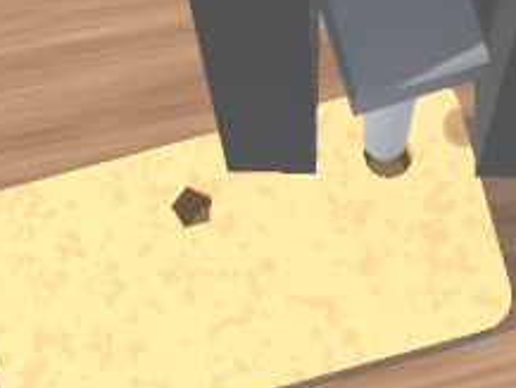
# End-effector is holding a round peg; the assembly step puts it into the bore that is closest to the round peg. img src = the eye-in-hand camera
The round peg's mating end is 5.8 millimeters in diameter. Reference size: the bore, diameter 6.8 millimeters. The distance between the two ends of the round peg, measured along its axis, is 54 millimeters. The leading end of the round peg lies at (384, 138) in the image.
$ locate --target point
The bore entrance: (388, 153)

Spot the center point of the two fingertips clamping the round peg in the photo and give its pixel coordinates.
(395, 68)

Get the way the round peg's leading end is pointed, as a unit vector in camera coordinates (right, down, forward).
[-0.02, 0.03, 1.00]

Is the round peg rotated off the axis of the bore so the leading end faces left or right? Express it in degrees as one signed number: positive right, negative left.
0

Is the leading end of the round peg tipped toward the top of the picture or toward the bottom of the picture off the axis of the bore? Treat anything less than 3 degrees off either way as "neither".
neither

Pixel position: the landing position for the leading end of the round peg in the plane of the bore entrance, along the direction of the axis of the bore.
(382, 153)

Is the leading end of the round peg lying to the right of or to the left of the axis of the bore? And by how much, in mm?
left, 1 mm

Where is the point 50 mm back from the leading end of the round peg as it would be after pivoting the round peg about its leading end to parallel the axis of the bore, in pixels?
(400, 23)
